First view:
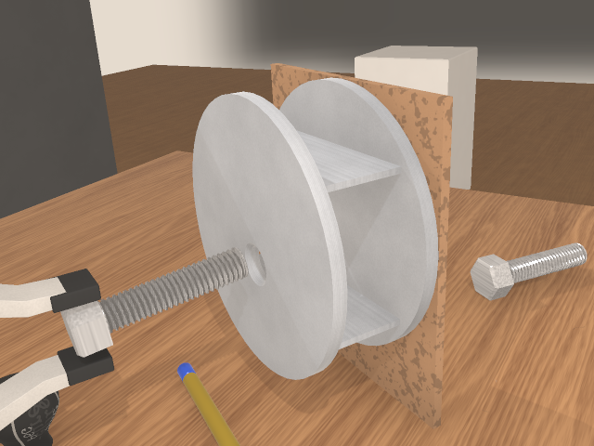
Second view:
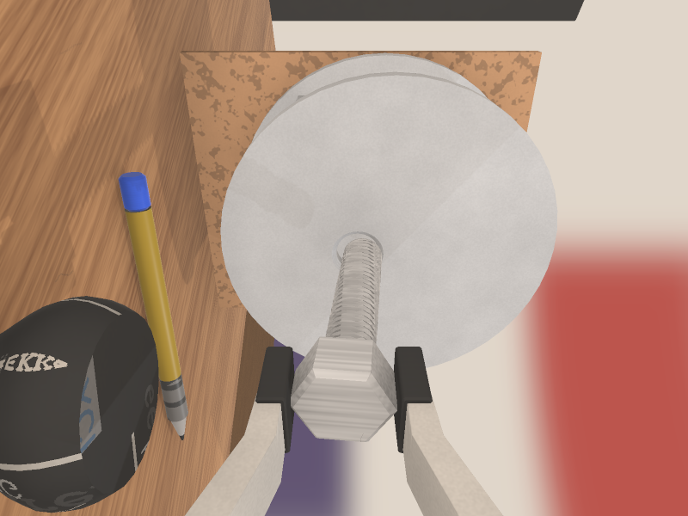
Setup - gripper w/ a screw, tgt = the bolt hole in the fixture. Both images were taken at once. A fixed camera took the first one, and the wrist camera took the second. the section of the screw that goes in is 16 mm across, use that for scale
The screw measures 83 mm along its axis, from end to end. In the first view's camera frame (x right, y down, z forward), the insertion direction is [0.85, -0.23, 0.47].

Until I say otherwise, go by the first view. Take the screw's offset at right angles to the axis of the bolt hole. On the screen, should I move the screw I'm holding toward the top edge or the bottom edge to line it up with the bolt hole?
bottom
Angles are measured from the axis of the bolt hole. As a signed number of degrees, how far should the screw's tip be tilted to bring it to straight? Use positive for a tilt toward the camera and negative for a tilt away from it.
-3°
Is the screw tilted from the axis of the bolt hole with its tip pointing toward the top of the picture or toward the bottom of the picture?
Up
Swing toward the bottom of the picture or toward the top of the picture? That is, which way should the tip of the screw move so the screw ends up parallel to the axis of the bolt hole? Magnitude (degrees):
Down, 5°
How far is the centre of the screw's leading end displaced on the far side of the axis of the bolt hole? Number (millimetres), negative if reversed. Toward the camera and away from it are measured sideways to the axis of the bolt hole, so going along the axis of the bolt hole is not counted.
2
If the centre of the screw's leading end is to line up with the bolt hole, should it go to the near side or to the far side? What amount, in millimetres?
Near side, 2 mm
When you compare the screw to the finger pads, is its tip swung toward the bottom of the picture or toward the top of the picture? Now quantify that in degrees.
Up, 6°
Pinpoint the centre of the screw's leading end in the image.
[241, 262]
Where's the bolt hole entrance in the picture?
[255, 264]
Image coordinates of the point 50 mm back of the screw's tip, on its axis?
[141, 301]
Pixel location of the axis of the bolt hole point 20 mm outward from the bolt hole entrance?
[217, 276]
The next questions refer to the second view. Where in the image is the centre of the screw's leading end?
[362, 254]
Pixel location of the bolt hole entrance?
[357, 254]
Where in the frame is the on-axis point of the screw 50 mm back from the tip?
[351, 331]
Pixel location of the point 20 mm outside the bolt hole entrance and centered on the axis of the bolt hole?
[358, 280]
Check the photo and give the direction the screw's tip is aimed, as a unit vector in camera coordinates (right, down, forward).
[0.10, -0.49, 0.86]
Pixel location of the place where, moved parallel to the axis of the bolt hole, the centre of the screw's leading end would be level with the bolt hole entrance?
[362, 247]
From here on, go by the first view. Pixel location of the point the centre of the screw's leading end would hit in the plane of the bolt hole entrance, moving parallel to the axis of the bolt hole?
[251, 258]
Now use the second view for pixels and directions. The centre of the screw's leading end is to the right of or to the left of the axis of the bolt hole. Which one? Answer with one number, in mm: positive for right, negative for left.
2
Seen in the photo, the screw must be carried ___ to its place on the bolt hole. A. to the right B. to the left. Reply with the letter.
B
